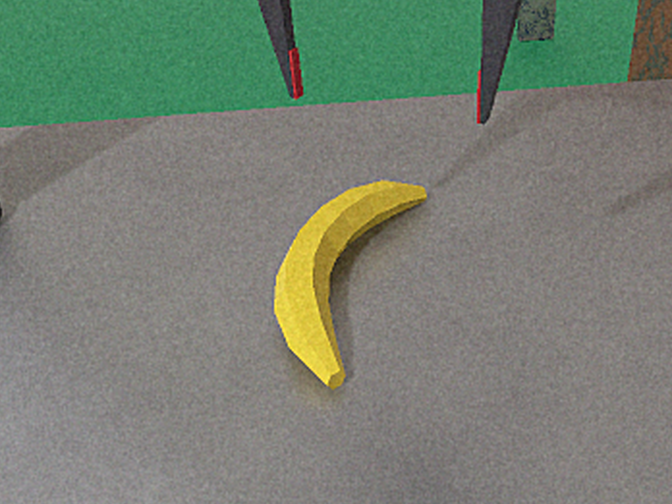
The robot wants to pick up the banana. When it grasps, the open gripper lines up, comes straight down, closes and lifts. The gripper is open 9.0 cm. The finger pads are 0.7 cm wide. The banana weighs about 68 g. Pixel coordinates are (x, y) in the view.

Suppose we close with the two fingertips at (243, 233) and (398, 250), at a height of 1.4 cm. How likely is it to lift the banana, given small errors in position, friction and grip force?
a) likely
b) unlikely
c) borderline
c
